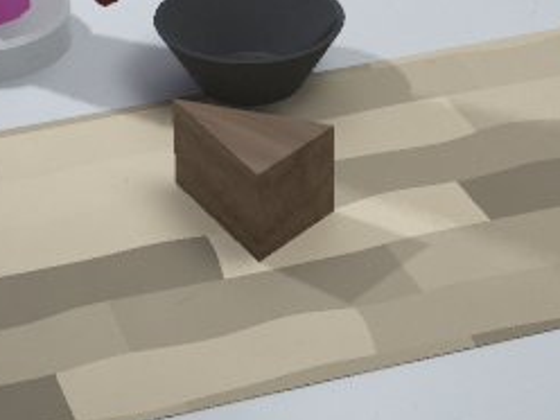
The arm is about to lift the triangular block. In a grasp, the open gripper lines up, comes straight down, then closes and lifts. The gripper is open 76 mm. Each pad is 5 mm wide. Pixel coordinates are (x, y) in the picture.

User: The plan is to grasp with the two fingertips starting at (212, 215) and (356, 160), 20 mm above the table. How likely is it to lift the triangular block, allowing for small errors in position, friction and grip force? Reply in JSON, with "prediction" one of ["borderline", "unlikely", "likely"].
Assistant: {"prediction": "likely"}
